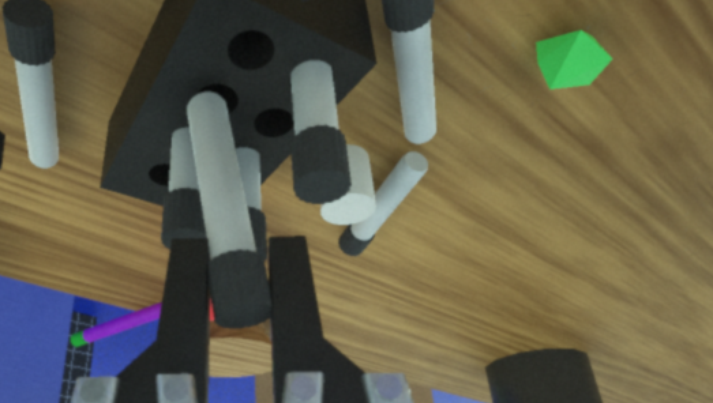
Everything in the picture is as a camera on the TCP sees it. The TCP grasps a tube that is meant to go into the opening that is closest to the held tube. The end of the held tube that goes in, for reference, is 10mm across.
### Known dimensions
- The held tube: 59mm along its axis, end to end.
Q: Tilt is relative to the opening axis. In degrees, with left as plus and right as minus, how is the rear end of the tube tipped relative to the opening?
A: -8.7°

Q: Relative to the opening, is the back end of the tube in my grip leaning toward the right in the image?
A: Yes

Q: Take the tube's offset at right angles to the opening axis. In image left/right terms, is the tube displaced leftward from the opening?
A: Yes

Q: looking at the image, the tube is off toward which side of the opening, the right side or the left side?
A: the left side

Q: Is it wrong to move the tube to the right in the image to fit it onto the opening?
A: No
